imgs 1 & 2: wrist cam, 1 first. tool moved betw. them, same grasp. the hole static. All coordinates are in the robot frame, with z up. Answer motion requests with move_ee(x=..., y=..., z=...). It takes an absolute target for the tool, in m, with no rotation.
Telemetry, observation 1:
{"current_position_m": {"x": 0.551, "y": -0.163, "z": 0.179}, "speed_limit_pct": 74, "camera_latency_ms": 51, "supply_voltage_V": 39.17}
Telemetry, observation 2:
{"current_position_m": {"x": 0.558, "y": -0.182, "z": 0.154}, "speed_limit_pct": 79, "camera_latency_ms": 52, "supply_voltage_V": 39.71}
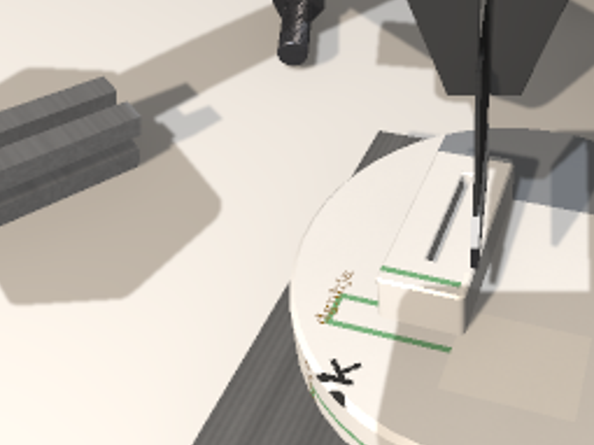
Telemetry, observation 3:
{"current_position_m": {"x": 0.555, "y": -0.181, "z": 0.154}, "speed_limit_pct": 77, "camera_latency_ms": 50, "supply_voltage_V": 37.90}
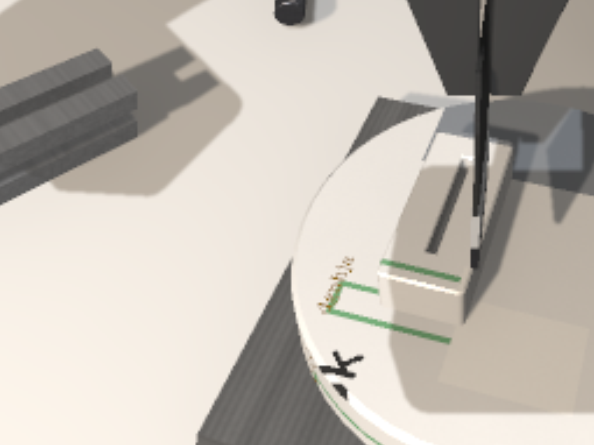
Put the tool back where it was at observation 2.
move_ee(x=0.558, y=-0.182, z=0.154)

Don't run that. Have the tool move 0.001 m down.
move_ee(x=0.555, y=-0.181, z=0.153)
